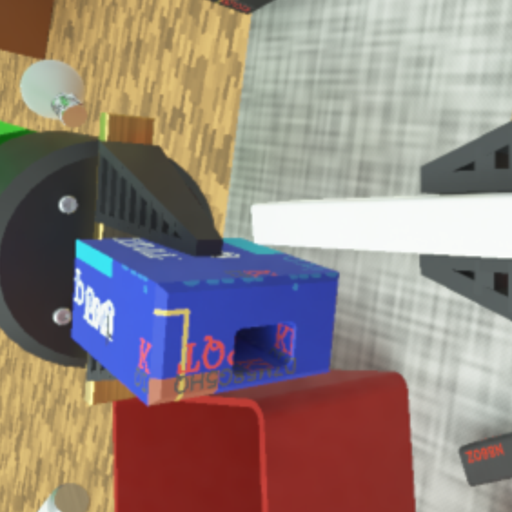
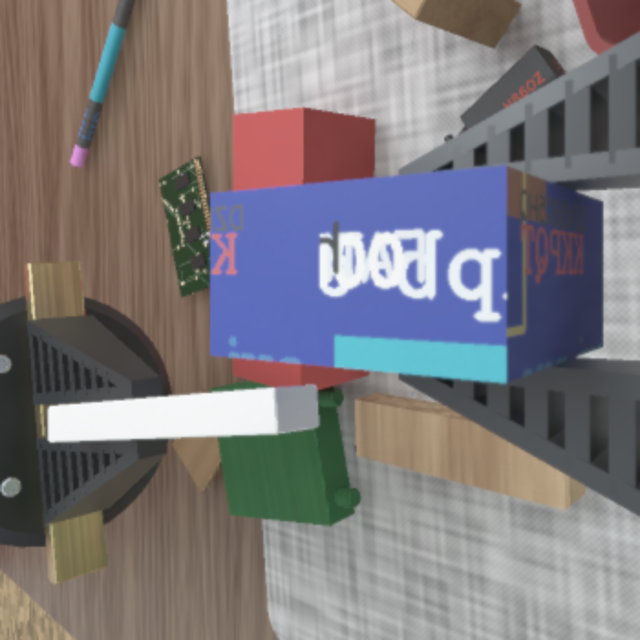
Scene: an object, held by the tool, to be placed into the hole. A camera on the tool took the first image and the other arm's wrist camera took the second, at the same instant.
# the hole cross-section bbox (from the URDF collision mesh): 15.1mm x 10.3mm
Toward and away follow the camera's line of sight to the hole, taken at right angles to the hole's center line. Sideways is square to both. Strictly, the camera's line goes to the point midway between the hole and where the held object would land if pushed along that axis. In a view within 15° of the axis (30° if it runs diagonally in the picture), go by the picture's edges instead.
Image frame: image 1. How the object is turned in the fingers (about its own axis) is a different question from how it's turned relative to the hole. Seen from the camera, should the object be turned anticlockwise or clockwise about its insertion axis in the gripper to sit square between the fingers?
Clockwise
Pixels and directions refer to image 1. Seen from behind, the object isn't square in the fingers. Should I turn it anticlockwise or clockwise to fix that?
clockwise
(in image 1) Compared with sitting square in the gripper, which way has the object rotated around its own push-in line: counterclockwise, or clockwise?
It has rotated counterclockwise, by 5 degrees.
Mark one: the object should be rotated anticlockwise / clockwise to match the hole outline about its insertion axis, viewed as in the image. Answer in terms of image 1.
clockwise
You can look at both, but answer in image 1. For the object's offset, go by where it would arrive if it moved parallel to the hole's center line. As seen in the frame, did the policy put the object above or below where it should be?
Above
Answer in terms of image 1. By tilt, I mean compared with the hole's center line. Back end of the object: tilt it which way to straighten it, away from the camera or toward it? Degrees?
Away from the camera, 5°
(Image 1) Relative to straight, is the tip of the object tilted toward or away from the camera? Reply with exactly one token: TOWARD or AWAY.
AWAY
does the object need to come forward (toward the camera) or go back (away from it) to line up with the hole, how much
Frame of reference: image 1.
back, 11.2 mm
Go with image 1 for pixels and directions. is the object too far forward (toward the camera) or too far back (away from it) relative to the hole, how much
too far forward, 11.2 mm
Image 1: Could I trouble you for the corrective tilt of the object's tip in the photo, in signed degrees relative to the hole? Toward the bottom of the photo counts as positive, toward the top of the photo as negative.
-8°
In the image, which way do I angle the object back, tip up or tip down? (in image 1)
Tip up
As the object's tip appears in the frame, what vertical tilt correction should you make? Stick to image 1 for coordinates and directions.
Tip tilted up
